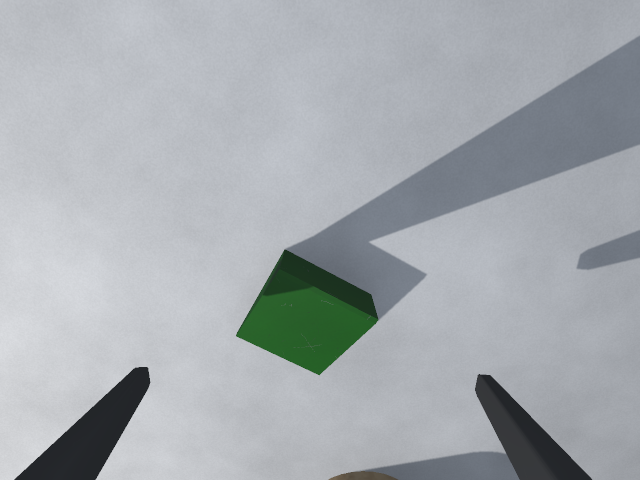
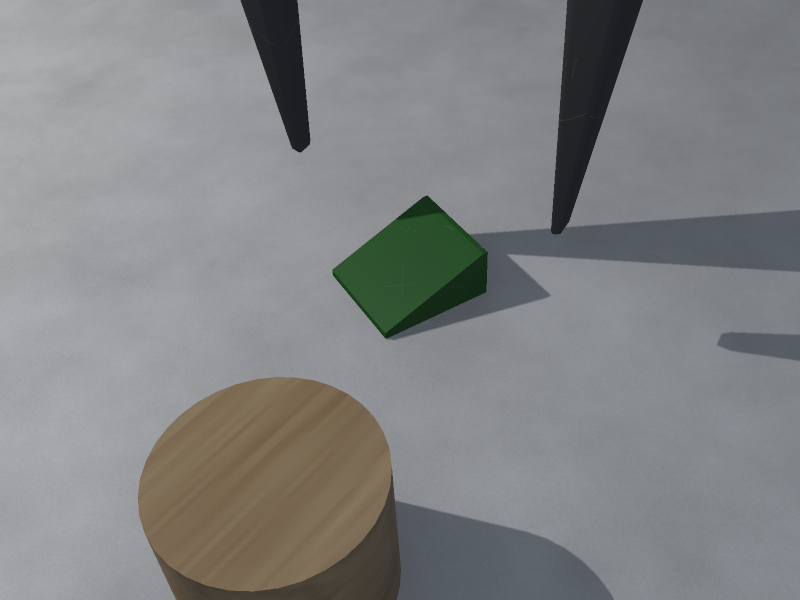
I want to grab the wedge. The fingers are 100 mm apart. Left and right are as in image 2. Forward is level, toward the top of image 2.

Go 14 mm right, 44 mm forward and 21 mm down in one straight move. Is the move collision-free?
Yes.
